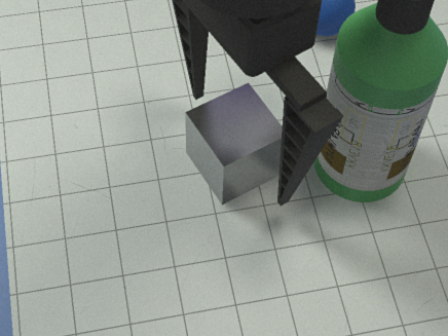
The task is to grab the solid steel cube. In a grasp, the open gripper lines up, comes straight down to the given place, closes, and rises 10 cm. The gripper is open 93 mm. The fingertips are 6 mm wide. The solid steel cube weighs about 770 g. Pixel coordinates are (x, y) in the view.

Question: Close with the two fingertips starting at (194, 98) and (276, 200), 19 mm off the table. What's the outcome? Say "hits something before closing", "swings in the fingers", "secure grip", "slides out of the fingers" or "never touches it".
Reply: secure grip
